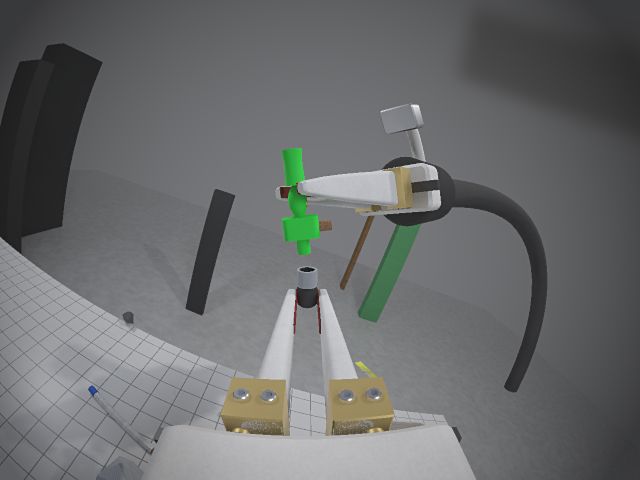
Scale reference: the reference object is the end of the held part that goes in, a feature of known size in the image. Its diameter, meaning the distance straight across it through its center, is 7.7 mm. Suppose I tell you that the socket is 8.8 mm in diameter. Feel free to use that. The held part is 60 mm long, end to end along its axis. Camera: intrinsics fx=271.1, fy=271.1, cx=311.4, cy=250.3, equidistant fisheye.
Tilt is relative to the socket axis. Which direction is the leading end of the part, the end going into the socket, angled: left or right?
right

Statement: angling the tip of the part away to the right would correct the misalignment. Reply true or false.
false

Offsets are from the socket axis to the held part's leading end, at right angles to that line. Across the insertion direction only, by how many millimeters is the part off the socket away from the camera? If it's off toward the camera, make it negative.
-3.2 mm

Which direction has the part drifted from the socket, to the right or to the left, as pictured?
It has drifted to the left.
